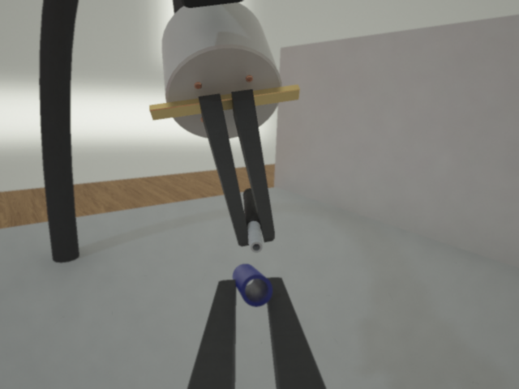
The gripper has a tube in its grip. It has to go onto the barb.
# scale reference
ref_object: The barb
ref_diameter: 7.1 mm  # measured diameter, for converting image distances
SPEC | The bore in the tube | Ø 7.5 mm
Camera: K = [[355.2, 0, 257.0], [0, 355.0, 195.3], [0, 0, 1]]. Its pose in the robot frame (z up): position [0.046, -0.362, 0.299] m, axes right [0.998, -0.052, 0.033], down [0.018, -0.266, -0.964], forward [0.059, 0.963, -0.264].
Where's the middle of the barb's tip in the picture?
(256,247)
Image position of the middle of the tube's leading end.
(245,276)
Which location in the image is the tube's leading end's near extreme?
(243,263)
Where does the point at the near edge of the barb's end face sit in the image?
(256,241)
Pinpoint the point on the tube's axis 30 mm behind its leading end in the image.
(256,290)
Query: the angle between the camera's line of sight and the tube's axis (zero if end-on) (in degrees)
11°
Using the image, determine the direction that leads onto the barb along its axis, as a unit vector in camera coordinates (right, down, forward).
[-0.05, -0.25, 0.97]
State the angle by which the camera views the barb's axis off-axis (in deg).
23°
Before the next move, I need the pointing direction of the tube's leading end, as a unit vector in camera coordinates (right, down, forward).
[-0.16, 0.07, 0.98]
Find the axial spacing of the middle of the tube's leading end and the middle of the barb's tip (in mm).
23.8 mm
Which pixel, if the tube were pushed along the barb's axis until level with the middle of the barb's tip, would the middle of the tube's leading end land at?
(244,252)
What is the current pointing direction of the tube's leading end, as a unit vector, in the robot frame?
[-0.10, 0.94, -0.33]
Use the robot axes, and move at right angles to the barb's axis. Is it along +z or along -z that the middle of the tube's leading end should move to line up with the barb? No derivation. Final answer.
+z
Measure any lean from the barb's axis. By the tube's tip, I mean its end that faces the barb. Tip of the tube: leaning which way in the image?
Left
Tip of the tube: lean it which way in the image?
Right
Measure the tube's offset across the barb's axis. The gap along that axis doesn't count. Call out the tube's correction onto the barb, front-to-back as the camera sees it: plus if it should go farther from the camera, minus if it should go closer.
-2.1 mm
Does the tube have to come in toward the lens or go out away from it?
in
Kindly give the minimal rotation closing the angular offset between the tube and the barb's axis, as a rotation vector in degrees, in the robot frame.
[18, 0, -6]
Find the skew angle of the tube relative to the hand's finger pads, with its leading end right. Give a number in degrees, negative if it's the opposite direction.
-8
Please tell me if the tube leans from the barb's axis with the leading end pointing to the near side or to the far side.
far side
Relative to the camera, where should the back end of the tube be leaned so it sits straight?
Away from the camera
